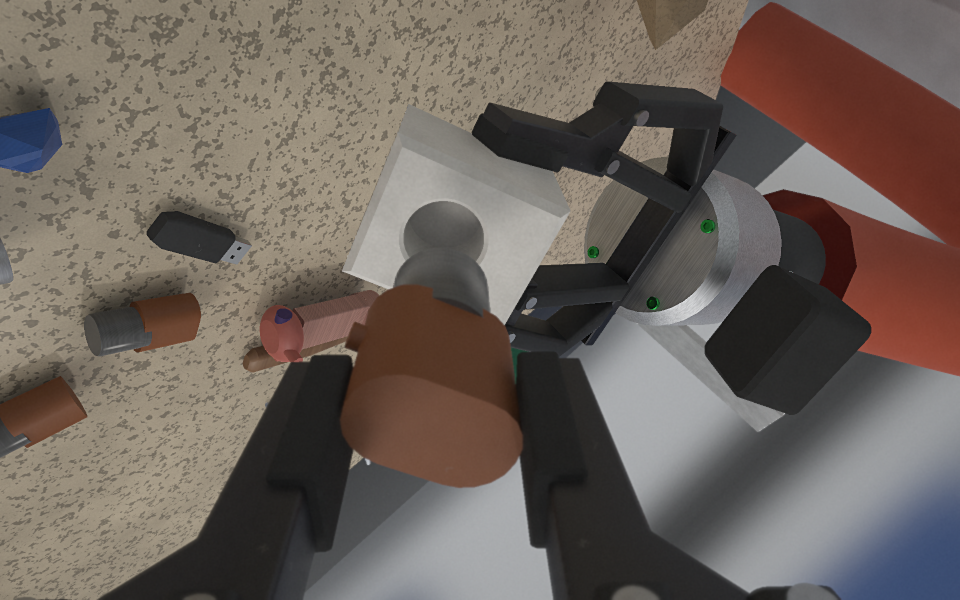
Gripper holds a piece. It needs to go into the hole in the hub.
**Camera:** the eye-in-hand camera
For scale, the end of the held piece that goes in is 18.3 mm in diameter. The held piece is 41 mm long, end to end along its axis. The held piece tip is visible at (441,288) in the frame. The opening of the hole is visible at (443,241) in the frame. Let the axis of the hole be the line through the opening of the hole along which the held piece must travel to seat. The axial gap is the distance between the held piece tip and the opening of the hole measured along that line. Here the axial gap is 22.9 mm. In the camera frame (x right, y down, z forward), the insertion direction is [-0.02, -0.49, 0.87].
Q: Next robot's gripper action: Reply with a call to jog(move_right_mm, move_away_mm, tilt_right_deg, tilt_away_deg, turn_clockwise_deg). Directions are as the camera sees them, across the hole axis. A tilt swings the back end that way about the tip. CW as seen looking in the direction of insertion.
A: jog(0.0, 0.0, 0, 0, 0)
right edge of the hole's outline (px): (484,243)
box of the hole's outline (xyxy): [403, 202, 484, 277]
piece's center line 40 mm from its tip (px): (433,429)
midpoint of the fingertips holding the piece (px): (436,387)
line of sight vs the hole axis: 24 degrees
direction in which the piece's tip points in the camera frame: [-0.01, -0.49, 0.87]
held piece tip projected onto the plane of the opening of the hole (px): (443,241)
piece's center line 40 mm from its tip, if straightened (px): (433,429)
